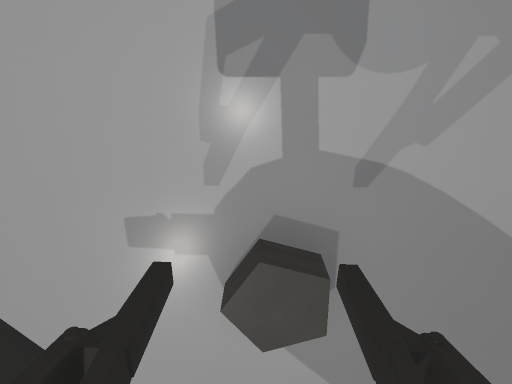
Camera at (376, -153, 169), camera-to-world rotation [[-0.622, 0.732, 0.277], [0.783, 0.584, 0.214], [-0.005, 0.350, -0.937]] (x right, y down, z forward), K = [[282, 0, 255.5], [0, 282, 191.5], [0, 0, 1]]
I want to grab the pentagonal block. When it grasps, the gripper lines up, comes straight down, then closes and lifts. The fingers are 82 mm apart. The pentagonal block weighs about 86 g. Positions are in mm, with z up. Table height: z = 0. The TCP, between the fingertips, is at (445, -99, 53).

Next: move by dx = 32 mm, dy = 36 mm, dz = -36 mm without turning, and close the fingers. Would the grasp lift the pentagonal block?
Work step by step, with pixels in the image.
Open fingertips: (206, 299) and (328, 301)
Their height above the table: 16 mm
Way in: clear.
The fingers overlap it by 11 mm from their tips.
Width at the pads: 68 mm
Once gripped, the pads press on it head-on.
Weight: about 86 g
Center of mass: (278, 294), 3 mm horizontally from the middle of where it's gripped
The pads can hold that.
Answer: Yes

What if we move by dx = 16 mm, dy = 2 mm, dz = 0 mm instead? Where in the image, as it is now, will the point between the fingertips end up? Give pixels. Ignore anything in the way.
(238, 297)

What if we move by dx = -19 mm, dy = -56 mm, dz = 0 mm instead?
(181, 179)
